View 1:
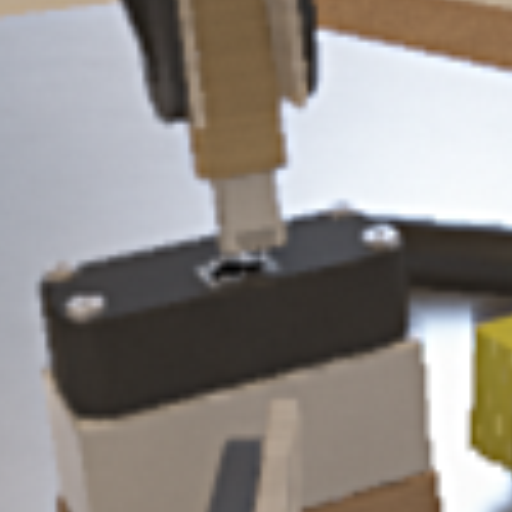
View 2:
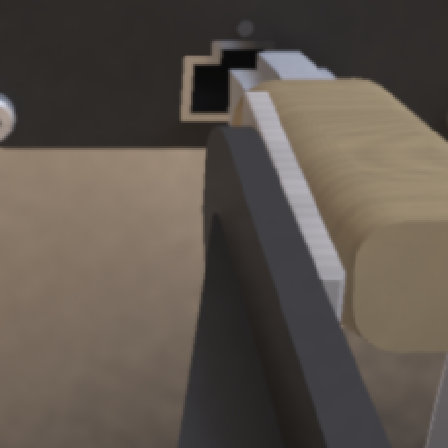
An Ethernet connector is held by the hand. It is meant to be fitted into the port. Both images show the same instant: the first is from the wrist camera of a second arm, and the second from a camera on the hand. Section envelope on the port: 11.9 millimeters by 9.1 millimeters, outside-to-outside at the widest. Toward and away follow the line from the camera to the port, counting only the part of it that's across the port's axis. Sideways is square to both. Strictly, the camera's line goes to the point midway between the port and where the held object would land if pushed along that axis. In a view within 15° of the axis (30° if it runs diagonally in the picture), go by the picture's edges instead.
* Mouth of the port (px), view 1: x=237, y=269
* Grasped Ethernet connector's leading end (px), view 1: x=253, y=248
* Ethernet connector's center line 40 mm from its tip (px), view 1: x=224, y=46
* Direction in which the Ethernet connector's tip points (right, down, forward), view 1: [0.14, 0.99, 0.08]
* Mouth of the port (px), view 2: x=239, y=88
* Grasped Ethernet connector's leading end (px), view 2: x=276, y=95
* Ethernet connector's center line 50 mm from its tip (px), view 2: x=433, y=272
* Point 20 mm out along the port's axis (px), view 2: x=273, y=182
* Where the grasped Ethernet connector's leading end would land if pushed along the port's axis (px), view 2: x=271, y=82
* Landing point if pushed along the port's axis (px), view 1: x=254, y=263
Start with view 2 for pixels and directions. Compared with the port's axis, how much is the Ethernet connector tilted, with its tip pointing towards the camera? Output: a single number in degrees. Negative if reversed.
-12
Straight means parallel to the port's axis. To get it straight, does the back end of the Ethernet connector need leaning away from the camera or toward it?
Away from the camera
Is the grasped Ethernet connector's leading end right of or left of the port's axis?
Right
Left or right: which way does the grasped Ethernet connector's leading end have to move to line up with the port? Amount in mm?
Left, 3.9 mm
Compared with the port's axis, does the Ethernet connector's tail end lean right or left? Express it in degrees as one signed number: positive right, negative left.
7
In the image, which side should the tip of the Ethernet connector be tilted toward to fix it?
Right
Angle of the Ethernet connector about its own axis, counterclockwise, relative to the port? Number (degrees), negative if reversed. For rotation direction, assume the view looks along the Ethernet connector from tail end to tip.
0
